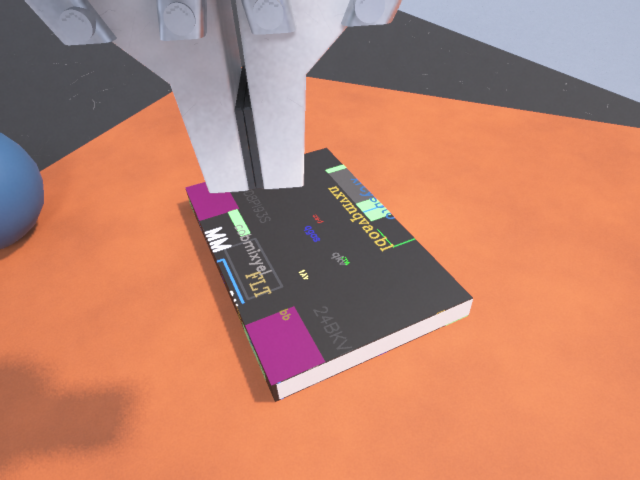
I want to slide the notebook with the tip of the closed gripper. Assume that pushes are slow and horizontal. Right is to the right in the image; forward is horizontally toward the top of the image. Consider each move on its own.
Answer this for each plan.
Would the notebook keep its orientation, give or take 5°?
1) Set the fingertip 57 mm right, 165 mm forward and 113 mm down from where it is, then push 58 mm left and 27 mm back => No.
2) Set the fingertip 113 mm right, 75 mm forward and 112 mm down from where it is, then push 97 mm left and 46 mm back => No.
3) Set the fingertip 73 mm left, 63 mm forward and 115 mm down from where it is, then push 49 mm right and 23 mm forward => Yes.
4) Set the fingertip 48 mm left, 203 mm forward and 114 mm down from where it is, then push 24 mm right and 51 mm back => Yes.
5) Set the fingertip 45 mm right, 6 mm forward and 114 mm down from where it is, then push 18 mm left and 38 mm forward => Yes.
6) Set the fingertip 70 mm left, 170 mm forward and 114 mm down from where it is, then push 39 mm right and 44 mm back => Yes.
